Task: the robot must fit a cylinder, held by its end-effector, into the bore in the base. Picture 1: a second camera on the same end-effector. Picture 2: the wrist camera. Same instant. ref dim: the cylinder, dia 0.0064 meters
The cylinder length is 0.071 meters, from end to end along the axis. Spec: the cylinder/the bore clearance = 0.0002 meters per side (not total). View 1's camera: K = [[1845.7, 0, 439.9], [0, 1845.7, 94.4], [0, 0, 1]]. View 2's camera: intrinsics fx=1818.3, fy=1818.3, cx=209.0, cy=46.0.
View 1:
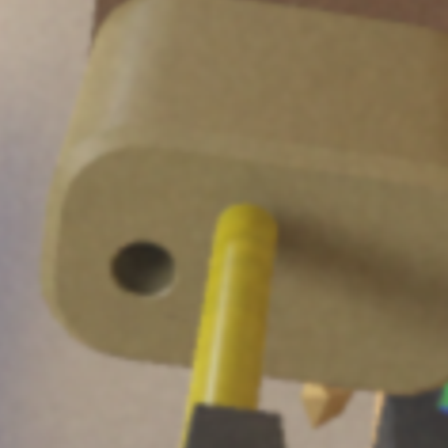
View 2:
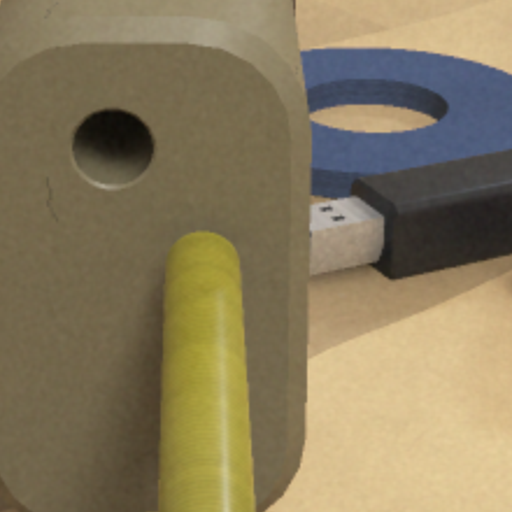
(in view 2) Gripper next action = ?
Shift the cylinder 8 mm left and 10 mm to the near side. Then push it straight in.
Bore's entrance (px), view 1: (144, 270)
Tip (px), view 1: (246, 230)
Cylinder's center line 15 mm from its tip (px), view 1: (236, 305)
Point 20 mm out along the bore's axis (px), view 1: (123, 377)
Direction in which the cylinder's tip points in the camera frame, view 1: [-0.03, -0.43, 0.90]
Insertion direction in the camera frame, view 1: [-0.04, -0.44, 0.90]
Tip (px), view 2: (202, 265)
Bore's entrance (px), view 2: (112, 149)
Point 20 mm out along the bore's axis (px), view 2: (99, 251)
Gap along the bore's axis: 2 mm
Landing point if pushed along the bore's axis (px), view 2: (202, 258)
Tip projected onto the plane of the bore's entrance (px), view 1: (247, 223)

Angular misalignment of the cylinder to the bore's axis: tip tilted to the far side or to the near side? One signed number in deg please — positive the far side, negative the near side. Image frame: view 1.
+1
